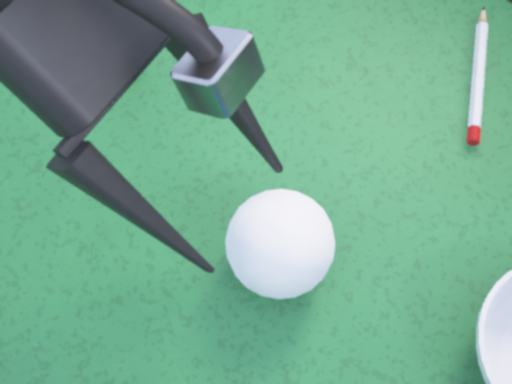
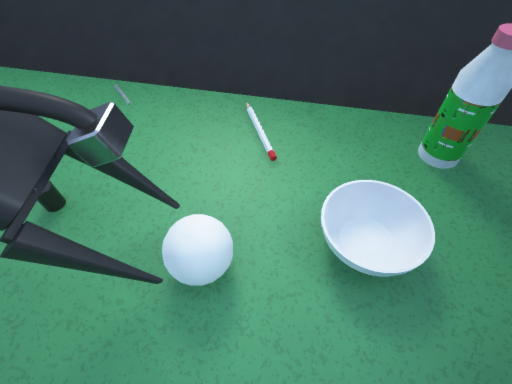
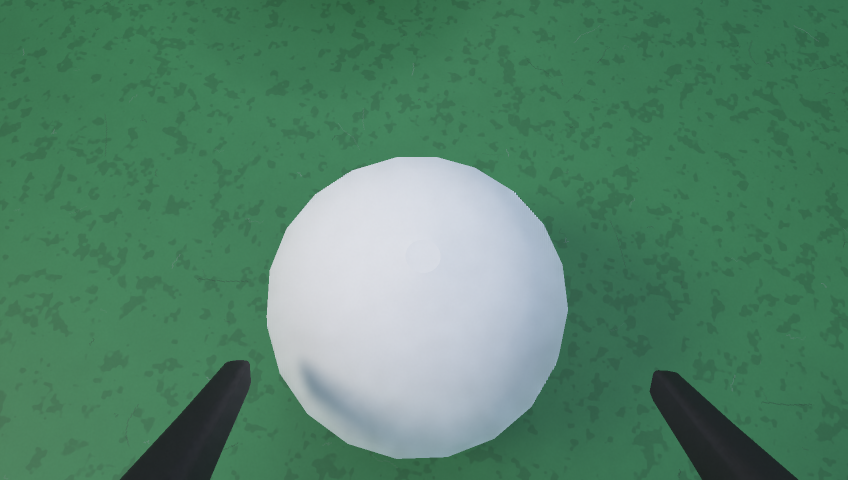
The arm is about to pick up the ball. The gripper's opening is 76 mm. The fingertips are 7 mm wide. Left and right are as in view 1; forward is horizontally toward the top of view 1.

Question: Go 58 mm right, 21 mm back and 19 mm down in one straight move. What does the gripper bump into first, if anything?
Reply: Nothing
